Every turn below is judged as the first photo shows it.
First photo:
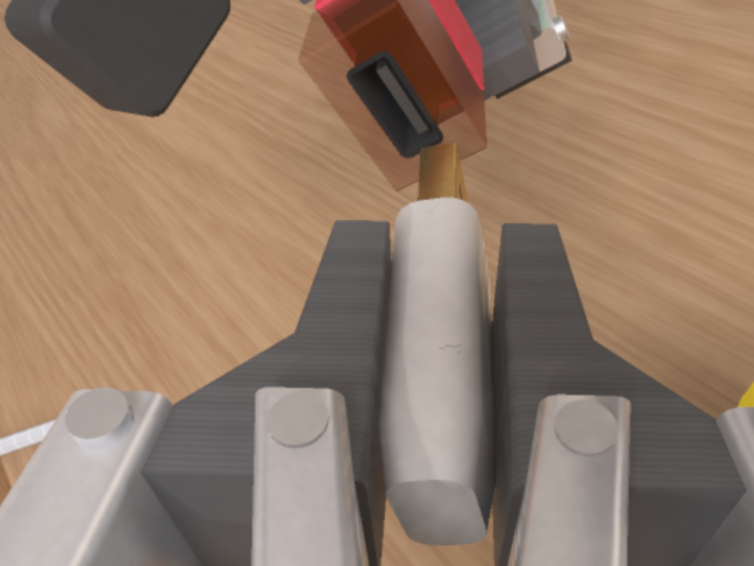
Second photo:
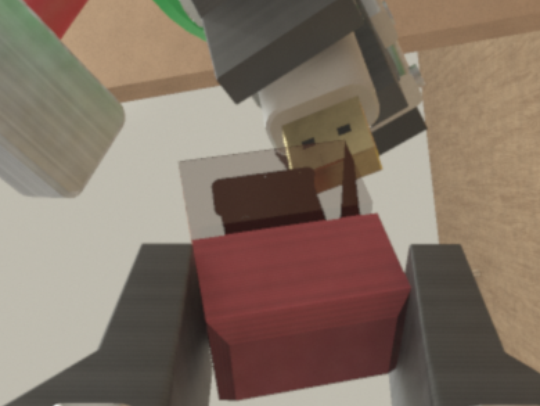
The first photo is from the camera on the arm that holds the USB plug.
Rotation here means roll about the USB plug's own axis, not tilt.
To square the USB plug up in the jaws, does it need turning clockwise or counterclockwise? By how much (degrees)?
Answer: clockwise, 11 degrees
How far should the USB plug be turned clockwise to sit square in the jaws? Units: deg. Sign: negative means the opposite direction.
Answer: 11
